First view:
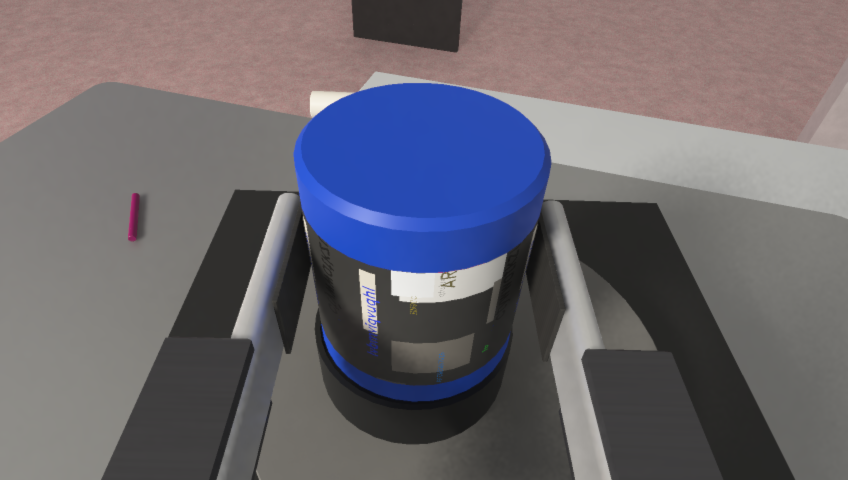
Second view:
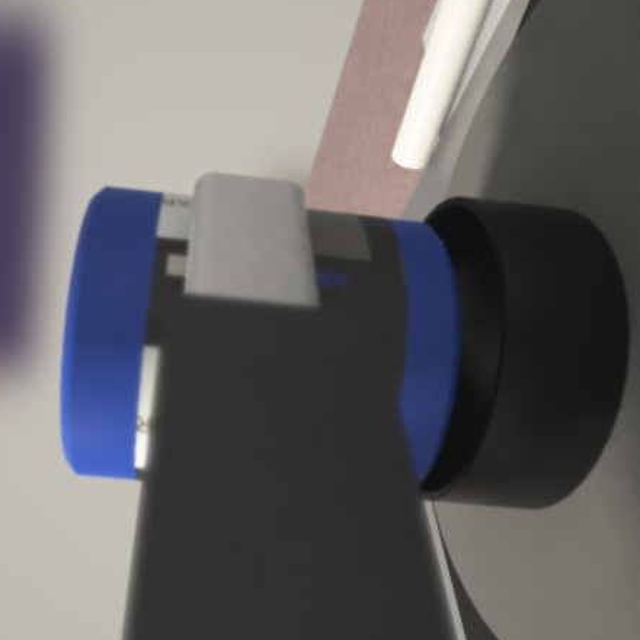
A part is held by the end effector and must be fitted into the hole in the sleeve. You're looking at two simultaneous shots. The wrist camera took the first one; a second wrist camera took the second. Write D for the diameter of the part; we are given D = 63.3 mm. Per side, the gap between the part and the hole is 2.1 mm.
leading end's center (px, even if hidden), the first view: [416, 319]
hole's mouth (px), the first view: [414, 318]
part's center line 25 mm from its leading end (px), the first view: [418, 269]
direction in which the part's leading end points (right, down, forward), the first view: [-0.02, 0.73, 0.68]
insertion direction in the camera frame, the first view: [-0.02, 0.73, 0.68]
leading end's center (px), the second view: [403, 362]
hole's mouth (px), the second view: [429, 348]
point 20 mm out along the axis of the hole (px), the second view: [347, 340]
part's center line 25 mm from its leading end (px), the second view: [296, 351]
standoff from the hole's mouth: 8.0 mm
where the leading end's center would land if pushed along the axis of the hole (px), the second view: [437, 365]
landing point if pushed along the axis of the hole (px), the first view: [415, 333]
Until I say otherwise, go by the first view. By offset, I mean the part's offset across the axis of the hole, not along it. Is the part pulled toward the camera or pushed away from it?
pulled
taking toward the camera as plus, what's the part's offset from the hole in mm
+6.4 mm
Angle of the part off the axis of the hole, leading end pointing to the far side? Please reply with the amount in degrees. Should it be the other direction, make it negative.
0.0
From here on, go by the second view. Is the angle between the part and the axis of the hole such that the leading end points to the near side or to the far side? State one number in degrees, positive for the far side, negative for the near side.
0.0
